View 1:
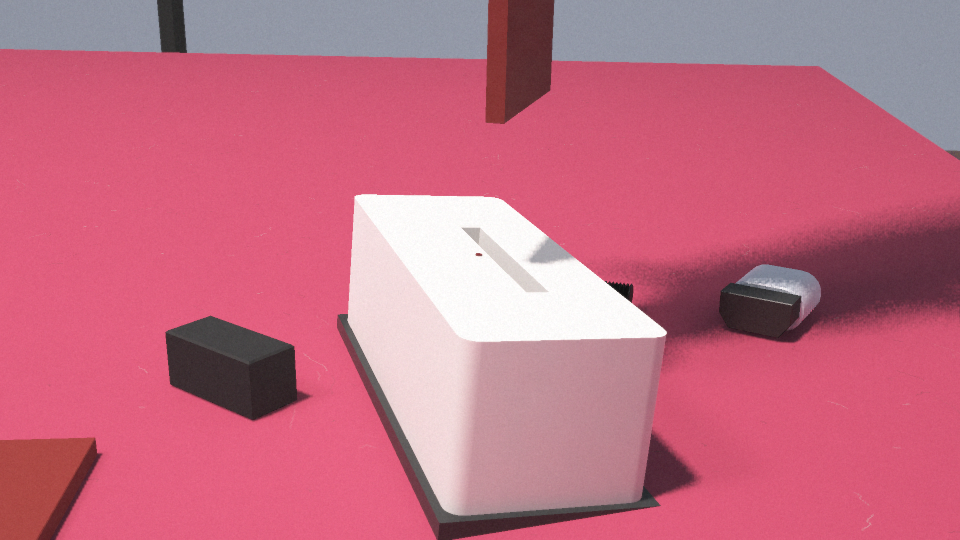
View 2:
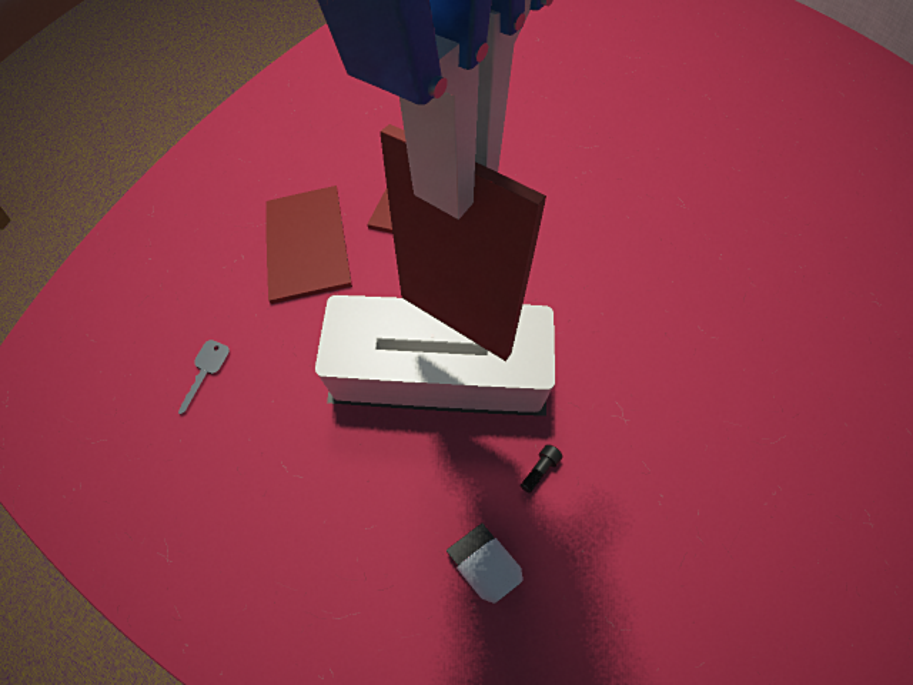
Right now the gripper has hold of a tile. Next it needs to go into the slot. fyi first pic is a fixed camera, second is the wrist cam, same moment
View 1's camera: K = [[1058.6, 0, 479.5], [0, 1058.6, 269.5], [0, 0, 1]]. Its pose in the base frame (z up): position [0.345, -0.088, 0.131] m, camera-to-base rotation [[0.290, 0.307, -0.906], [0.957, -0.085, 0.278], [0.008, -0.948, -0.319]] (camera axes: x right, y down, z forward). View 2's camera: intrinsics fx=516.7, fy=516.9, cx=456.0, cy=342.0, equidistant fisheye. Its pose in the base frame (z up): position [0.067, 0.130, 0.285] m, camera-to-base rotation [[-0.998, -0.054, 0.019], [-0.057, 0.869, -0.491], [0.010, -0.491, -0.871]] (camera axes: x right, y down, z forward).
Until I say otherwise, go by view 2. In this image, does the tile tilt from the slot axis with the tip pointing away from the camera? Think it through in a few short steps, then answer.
If it were straight, the tile would be seen about 26° from end-on
It's seen about 30° from end-on
Its tail end leans 30 - 26 = 4° away from the camera, so its tip points toward the camera
So: no
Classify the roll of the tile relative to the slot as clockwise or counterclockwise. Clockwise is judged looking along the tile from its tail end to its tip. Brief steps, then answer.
Across its tip, its midline runs from [404, 294] to [508, 358]
Matched to the slot, that would run from [391, 321] to [518, 328]
So it's rolled about 32° clockwise
So: clockwise
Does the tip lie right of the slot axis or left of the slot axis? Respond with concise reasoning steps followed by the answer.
Tip at [454, 325], slot at [431, 346]
Gap along the axis ≈ 38.9 mm
Pushed straight in, it lands at [454, 357]
Its miss has a component of 22.5 px right
Scale that way ≈ 1.88 px/mm
Offset = 22.5 / 1.88 = 12.0 mm
So: right
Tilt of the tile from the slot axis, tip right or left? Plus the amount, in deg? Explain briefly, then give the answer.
Tip at [454, 325]
50 mm back along its center line: [456, 258]
If it were straight, that would be at [455, 266]
The difference has a component of 1.4 px right
At about 2.65 px/mm, that's 1.4 / 2.65 = 0.5 mm
Its tail end leans asin(0.5 / 50) = 1° that way, so its tip points left
So: left, 1 degree
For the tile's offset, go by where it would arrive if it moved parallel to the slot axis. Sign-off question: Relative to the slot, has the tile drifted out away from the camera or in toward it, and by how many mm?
In toward the camera, 7.1 mm
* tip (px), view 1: [520, 105]
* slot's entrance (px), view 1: [501, 255]
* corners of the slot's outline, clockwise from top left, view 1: [460, 225], [480, 225], [551, 291], [527, 291]
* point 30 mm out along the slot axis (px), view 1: [512, 146]
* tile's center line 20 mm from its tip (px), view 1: [523, 30]
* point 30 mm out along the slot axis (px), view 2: [429, 321]
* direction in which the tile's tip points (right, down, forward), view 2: [-0.01, 0.48, 0.88]
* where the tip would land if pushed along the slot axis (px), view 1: [506, 242]
